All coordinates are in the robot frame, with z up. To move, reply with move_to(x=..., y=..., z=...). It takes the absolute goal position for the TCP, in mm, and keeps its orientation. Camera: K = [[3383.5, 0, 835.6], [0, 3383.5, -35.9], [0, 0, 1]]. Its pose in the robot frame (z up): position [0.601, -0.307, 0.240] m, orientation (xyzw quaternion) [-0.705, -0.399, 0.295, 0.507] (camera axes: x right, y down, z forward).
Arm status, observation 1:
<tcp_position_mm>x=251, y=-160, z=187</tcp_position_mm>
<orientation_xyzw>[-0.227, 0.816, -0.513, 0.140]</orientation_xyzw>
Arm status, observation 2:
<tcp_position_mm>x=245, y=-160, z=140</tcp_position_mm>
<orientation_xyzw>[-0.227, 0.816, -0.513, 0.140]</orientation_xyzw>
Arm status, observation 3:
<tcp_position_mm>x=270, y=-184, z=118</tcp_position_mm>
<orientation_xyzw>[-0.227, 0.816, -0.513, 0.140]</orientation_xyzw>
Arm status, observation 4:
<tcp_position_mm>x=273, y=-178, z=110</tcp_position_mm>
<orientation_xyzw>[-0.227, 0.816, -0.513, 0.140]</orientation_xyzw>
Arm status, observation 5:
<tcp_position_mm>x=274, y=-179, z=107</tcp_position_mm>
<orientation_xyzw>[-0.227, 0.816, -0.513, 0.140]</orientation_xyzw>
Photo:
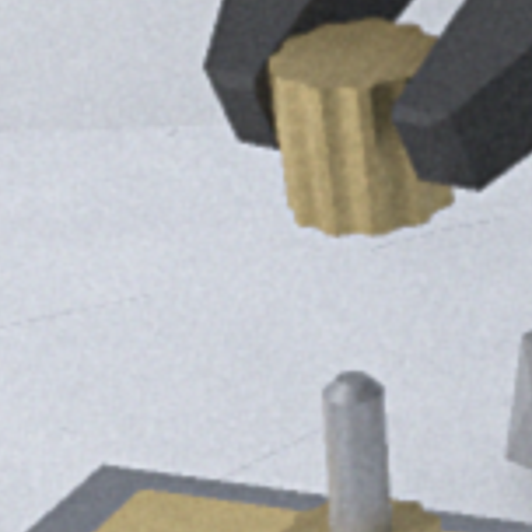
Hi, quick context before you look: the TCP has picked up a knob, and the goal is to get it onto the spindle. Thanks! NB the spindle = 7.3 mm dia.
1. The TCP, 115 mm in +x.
move_to(x=389, y=-179, z=107)
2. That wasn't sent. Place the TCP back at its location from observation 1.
move_to(x=251, y=-160, z=187)
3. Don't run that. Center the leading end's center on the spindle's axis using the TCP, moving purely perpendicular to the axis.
move_to(x=265, y=-179, z=107)
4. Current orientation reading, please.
[-0.227, 0.816, -0.513, 0.140]
